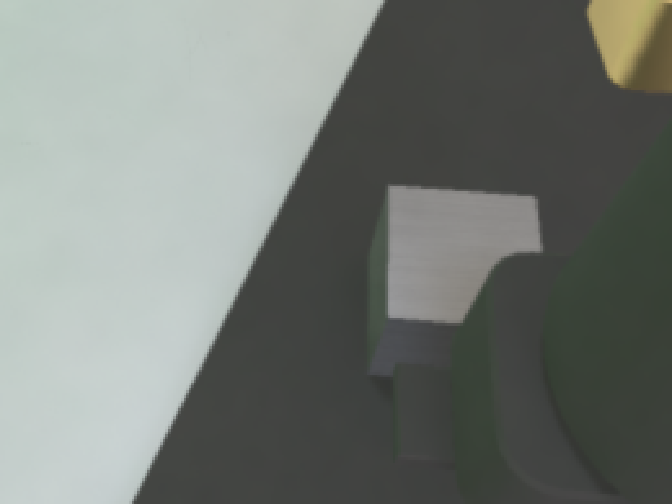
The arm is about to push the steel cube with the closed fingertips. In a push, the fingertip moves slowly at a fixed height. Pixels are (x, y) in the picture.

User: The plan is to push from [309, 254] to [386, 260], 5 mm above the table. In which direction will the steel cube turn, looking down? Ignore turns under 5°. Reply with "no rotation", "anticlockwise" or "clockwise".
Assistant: clockwise
